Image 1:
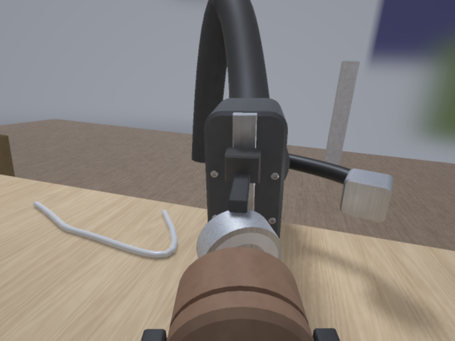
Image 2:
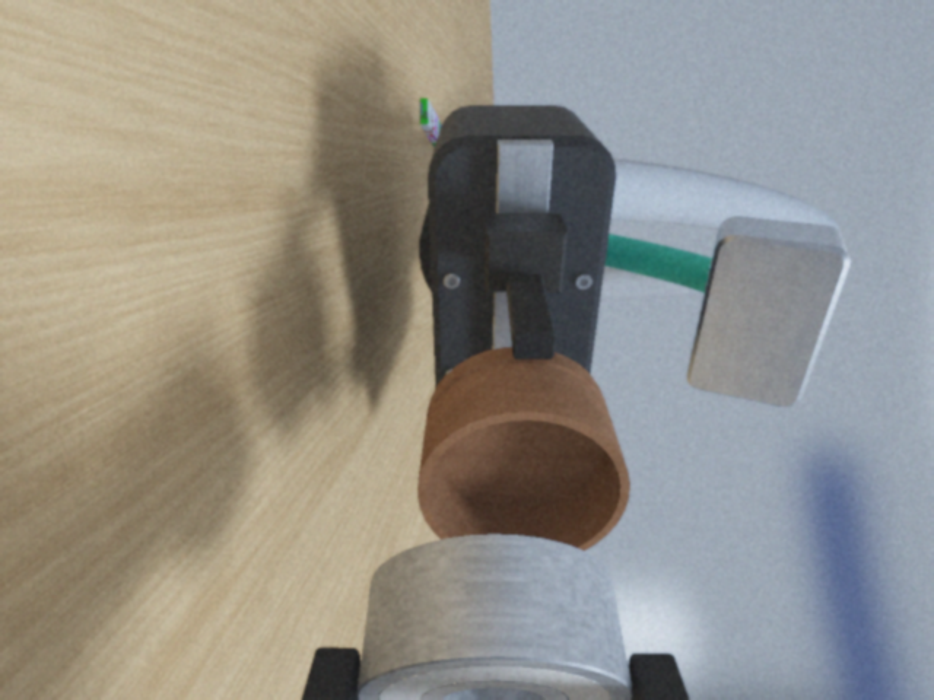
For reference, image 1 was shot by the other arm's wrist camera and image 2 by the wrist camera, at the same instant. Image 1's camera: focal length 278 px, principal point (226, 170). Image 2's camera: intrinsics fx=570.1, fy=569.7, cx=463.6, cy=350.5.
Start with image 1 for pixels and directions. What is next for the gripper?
Swing the held bearing's back end 14° right, pivoting on its leading end. Shift the held bearing 3.7 mm left and 7.5 mm towards the camera. Then guide it straight in.
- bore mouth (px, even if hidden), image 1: (237, 295)
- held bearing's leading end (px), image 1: (244, 263)
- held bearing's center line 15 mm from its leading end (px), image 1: (235, 243)
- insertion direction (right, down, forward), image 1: [0.00, 0.38, -0.92]
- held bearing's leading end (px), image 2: (491, 591)
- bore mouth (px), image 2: (522, 496)
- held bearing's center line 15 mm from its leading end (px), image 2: (493, 692)
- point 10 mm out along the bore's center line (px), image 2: (526, 534)
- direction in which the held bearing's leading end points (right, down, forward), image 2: [0.01, -0.71, 0.70]
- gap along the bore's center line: 25.8 mm
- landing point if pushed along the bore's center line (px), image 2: (488, 481)
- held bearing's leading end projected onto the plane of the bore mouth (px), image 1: (247, 310)

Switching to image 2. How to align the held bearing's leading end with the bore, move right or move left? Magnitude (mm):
right, 7.0 mm
